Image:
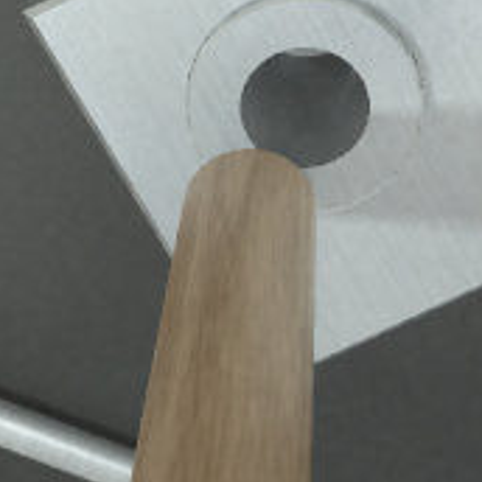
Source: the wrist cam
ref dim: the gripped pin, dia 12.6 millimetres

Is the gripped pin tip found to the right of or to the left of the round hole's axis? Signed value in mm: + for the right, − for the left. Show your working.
Tip at (250, 210), round hole at (304, 108)
Gap along the axis ≈ 10.5 mm
Pushed straight in, it lands at (253, 161)
Its miss has a component of 49.1 px to the left
Scale that way ≈ 10.12 px/mm
Offset = 49.1 / 10.12 = 4.9 mm
So: -4.9
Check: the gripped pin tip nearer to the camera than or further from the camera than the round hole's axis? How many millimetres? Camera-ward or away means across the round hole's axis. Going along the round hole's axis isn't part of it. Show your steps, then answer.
Tip at (250, 210), round hole at (304, 108)
Gap along the axis ≈ 10.5 mm
Pushed straight in, it lands at (253, 161)
Its miss has a component of 55.3 px further from the camera
Scale that way ≈ 9.3 px/mm
Offset = 55.3 / 9.3 = 5.9 mm
So: further, 5.9 mm
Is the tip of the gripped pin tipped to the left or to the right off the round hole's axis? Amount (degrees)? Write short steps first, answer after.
Tip at (250, 210)
30 mm back along its center line: (231, 389)
If it were straight, that would be at (237, 390)
The difference has a component of 6.0 px to the left
At about 13.04 px/mm, that's 6.0 / 13.04 = 0.5 mm
Its tail end leans asin(0.5 / 30) = 1° that way, so its tip points to the right
So: right, 1°
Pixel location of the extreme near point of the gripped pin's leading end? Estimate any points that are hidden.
(252, 148)
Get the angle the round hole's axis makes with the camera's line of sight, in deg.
24°
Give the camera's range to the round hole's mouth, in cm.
17.2 cm
